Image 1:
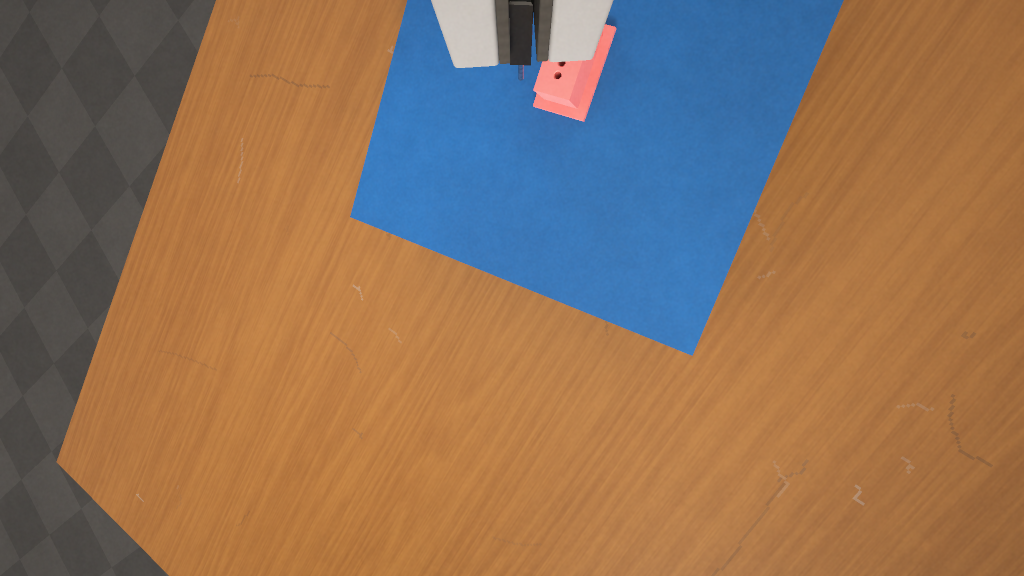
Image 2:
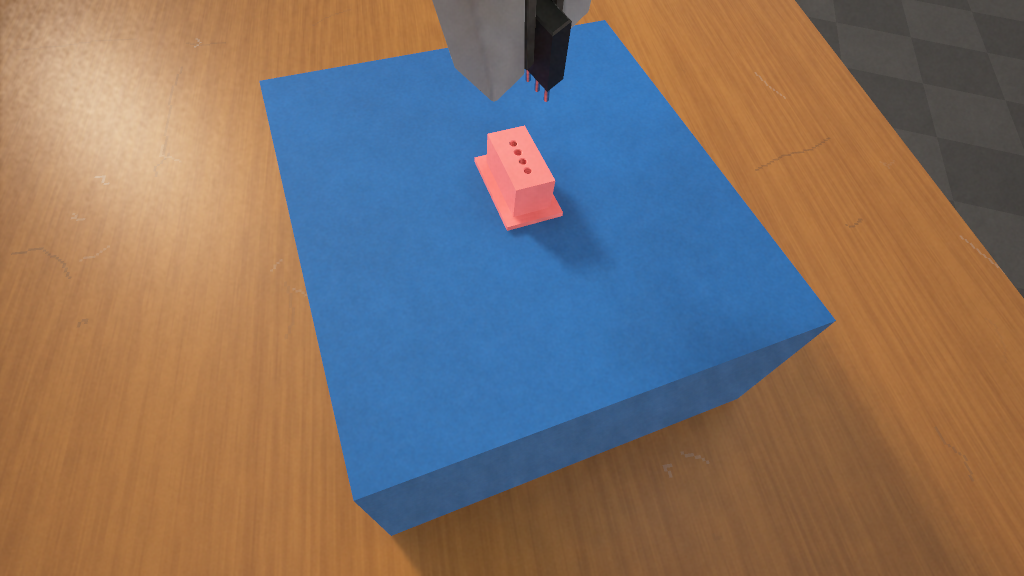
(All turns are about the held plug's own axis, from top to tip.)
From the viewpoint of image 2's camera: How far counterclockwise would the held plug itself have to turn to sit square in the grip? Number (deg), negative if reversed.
6

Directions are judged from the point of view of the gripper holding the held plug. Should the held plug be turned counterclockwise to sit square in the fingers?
yes

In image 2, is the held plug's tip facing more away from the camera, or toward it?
away

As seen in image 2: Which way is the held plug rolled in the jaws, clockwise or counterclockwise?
clockwise
